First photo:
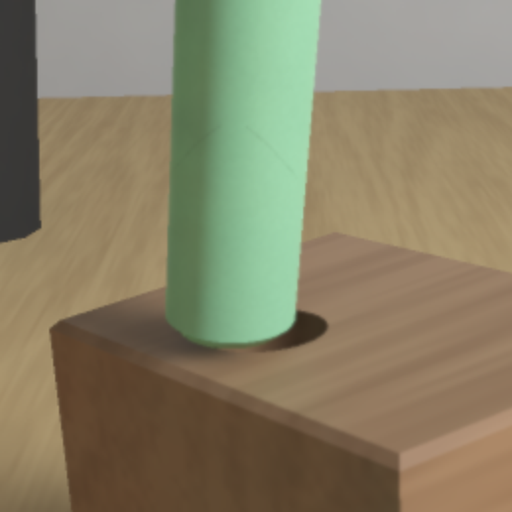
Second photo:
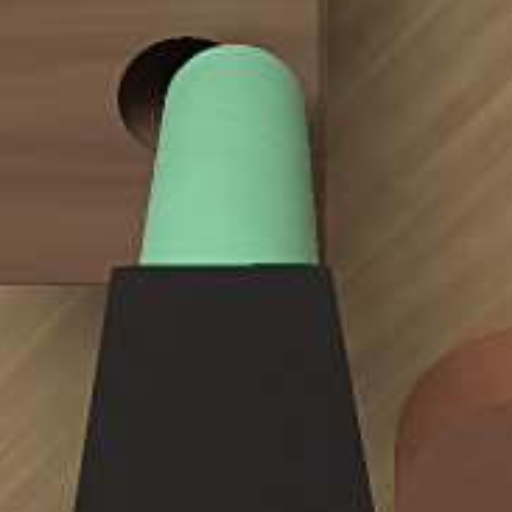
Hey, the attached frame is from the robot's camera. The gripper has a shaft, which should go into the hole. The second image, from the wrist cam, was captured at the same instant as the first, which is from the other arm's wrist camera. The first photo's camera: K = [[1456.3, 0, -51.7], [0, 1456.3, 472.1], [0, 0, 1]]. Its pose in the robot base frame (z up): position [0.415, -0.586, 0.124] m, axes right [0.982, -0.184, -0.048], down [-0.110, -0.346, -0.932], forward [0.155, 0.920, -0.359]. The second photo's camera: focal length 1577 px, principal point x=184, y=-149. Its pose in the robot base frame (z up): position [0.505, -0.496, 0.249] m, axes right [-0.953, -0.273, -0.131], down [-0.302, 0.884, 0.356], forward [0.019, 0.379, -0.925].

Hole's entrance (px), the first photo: x=263, y=329
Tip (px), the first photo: x=228, y=326
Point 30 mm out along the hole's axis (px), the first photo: x=251, y=131
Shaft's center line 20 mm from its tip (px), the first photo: x=235, y=198
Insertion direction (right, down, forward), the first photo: [0.14, 0.90, 0.40]
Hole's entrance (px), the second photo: x=187, y=99
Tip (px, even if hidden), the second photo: x=235, y=106
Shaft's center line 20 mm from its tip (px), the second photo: x=233, y=165
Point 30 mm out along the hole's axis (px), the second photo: x=182, y=226
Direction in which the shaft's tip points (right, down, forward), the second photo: [0.04, -0.20, 0.98]
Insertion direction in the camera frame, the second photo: [0.02, -0.36, 0.93]
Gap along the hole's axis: 2.5 mm
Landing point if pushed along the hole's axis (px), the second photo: x=234, y=97
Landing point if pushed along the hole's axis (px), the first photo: x=229, y=342
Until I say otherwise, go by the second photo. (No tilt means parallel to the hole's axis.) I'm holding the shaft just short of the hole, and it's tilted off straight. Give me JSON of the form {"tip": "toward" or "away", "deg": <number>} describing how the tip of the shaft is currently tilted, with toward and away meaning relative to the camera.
{"tip": "away", "deg": 9.3}
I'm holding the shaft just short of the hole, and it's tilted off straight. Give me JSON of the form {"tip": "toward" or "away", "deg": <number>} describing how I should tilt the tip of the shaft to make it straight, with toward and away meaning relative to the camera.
{"tip": "toward", "deg": 9.3}
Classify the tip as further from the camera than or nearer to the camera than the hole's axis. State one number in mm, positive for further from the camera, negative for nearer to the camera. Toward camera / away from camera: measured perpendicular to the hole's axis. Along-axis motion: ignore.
-0.4
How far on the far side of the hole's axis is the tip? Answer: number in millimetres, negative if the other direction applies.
-0.4
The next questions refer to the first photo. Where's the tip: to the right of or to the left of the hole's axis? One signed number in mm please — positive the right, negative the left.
-5.0
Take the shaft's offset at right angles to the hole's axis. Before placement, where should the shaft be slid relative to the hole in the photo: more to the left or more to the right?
It should be slid more to the right.
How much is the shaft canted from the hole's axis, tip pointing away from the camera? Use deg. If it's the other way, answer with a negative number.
6.7
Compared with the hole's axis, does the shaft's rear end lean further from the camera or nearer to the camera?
Nearer
